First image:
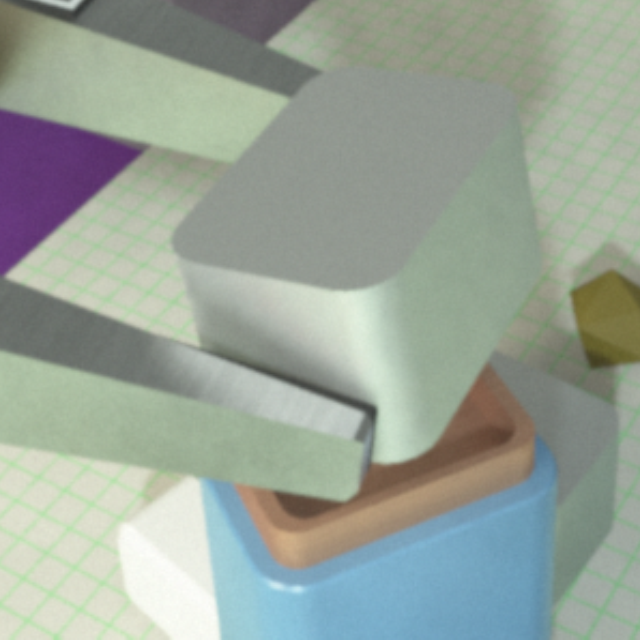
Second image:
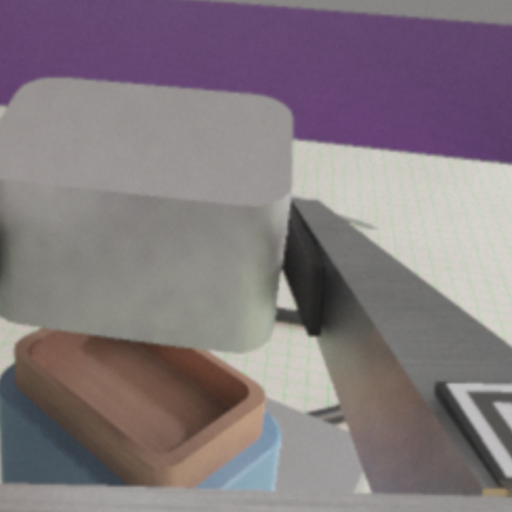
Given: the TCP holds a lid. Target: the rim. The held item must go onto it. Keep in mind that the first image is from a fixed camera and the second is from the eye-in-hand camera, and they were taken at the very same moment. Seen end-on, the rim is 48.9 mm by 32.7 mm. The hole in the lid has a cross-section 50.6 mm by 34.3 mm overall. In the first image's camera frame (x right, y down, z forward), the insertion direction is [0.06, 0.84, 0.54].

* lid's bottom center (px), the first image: (384, 330)
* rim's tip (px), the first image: (373, 422)
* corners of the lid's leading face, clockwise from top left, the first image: (358, 214), (557, 249), (417, 475), (199, 418)
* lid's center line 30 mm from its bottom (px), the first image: (352, 182)
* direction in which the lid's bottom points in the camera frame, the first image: [0.19, 0.86, 0.47]
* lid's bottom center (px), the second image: (139, 271)
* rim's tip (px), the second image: (135, 368)
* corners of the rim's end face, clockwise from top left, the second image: (5, 345), (115, 291), (275, 394), (162, 476)
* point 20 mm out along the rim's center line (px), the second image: (138, 287)
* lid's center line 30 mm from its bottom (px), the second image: (141, 146)
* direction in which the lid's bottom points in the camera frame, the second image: [-0.01, 0.87, 0.49]
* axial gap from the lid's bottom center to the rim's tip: 22.1 mm
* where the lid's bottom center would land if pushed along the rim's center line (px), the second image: (135, 360)
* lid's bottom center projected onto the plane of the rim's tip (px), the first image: (388, 425)

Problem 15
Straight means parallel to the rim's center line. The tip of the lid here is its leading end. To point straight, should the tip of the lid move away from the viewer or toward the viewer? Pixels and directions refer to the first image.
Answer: away

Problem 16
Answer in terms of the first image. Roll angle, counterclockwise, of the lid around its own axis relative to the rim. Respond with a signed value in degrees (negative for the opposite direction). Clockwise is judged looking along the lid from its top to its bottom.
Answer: 37

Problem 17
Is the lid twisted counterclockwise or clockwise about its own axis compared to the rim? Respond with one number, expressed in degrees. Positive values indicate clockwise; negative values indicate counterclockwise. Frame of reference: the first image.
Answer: -37

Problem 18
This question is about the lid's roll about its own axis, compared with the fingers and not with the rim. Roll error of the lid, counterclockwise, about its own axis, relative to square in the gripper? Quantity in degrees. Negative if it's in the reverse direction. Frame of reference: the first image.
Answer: -9

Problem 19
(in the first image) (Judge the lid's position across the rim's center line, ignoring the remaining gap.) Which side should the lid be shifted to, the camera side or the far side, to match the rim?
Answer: The far side, 1.0 mm.

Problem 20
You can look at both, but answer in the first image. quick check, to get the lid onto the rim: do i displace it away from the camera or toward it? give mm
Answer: away from the camera, 1.0 mm

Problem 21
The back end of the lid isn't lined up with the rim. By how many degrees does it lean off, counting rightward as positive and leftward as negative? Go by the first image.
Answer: -8°

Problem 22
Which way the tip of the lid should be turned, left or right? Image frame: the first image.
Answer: It should be turned to the left.

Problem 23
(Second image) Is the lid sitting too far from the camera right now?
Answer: Yes

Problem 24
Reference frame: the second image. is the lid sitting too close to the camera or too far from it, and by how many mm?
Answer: too far from the camera, 2.7 mm

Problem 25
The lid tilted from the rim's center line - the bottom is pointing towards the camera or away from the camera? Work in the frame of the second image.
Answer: away

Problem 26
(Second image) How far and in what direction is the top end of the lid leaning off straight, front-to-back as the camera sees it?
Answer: 9° toward the camera
